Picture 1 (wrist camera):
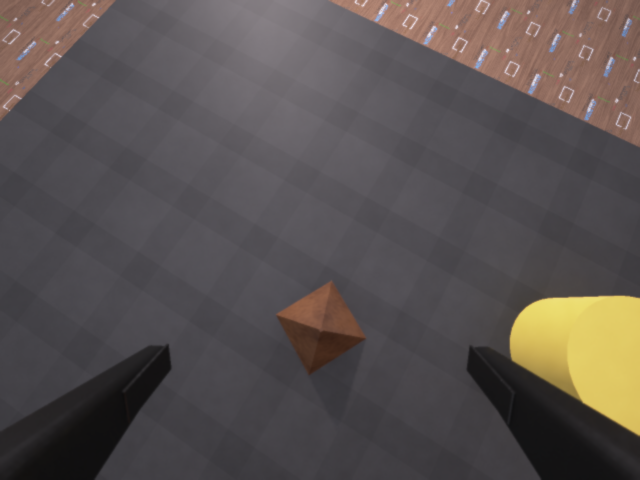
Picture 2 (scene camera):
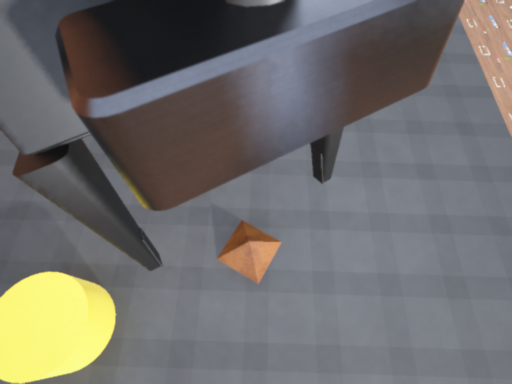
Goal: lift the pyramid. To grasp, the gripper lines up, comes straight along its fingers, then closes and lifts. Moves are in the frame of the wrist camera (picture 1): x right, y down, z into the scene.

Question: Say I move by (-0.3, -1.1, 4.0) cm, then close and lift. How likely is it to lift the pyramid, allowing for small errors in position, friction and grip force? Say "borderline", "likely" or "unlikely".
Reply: unlikely

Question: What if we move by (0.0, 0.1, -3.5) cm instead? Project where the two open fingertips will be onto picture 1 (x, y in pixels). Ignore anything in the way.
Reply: (93, 420) and (543, 422)
